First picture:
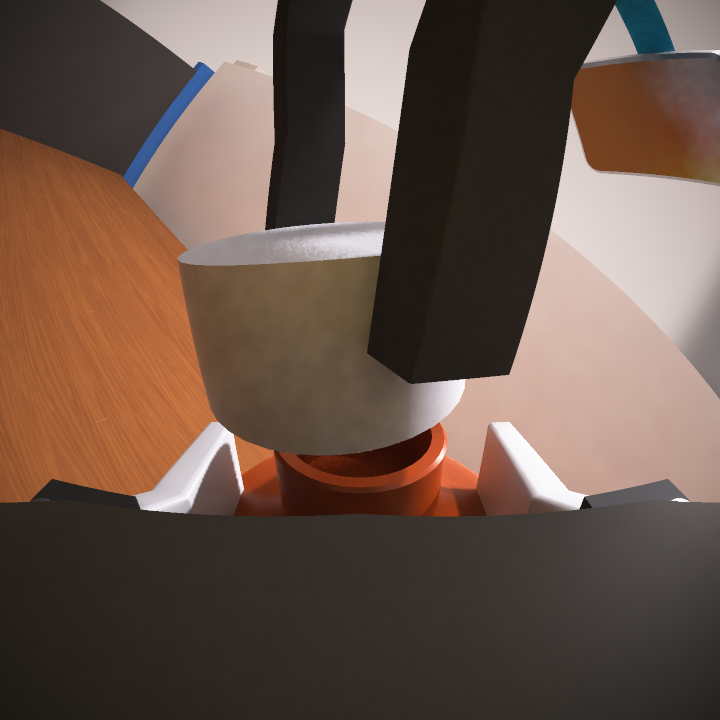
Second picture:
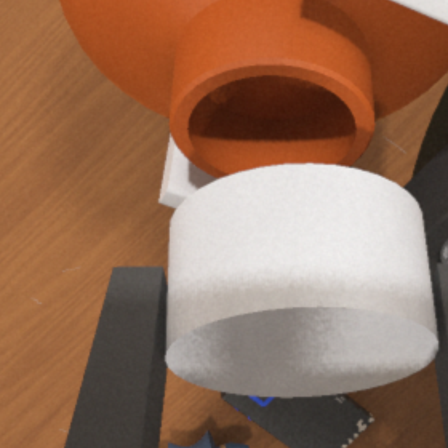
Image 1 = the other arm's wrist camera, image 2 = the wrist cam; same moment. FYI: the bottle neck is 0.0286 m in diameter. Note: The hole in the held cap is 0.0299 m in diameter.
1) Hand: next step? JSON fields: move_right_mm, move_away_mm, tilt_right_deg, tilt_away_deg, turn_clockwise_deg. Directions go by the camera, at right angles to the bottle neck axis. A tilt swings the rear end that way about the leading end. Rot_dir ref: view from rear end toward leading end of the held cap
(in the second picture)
{"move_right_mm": -3.3, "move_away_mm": -5.2, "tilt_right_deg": -2, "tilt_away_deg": -4, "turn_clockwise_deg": 0}
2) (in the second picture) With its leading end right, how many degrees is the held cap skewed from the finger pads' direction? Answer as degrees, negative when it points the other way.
-2
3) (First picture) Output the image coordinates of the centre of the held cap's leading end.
(335, 373)
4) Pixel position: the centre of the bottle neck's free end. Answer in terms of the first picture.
(359, 430)
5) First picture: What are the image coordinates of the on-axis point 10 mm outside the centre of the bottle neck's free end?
(359, 375)
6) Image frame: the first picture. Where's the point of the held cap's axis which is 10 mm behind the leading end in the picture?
(329, 302)
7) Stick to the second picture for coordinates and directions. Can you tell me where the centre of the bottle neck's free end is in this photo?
(272, 133)
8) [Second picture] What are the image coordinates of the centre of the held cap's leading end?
(296, 230)
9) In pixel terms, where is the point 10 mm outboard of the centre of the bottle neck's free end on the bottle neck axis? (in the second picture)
(271, 192)
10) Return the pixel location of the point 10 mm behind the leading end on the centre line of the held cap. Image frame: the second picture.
(299, 297)
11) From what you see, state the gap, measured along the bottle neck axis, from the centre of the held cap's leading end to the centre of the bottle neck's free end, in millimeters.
12.7
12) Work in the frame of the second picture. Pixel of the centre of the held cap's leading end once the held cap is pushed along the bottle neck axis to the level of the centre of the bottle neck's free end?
(295, 156)
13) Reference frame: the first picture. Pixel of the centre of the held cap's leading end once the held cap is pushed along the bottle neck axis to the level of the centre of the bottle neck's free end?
(338, 449)
